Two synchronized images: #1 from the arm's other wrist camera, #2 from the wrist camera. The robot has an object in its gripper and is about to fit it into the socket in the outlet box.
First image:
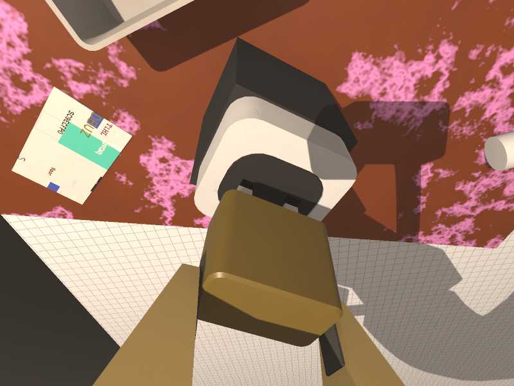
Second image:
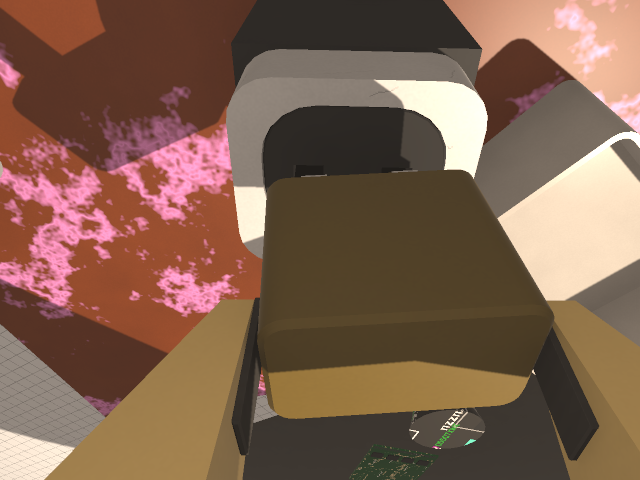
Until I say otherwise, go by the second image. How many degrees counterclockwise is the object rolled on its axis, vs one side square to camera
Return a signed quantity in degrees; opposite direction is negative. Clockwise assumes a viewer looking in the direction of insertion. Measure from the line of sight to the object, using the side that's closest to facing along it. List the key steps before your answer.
Across its leading end, its midline runs from [301, 181] to [416, 176]
Square to the camera, that would run from [303, 192] to [416, 165]
So it's rolled about 12° clockwise
Final answer: -12
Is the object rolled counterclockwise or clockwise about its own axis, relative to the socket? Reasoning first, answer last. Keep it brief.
Across its leading end, its midline runs from [301, 181] to [416, 176]
Matched to the socket, that would run from [301, 179] to [415, 178]
So it's rolled about 2° counterclockwise
Final answer: counterclockwise
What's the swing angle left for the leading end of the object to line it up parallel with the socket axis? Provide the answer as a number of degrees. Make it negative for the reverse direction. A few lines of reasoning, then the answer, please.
Leading end at [359, 179]
50 mm back along its center line: [396, 342]
If it were straight, that would be at [370, 342]
The difference has a component of 25.8 px right
At about 6.26 px/mm, that's 25.8 / 6.26 = 4.1 mm
Its rear end leans asin(4.1 / 50) = 5° that way, so its leading end points left
Final answer: -5
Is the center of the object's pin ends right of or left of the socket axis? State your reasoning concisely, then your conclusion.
Leading end at [359, 179], socket at [352, 175]
Gap along the axis ≈ 3.1 mm
Pushed straight in, it lands at [358, 172]
Its miss has a component of 6.6 px right
Scale that way ≈ 4.0 px/mm
Offset = 6.6 / 4.0 = 1.6 mm
Final answer: right
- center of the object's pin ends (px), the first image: [267, 199]
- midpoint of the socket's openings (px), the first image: [270, 194]
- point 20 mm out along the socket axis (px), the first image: [274, 226]
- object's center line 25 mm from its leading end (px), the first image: [266, 240]
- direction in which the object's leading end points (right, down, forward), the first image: [0.03, -0.61, 0.79]
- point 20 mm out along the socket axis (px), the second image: [354, 223]
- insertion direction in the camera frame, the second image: [0.03, -0.63, 0.78]
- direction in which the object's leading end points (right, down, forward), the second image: [-0.05, -0.63, 0.77]
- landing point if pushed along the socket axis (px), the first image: [266, 194]
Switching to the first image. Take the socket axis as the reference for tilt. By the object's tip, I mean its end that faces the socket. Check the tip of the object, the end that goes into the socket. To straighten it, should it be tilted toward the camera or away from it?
Toward the camera
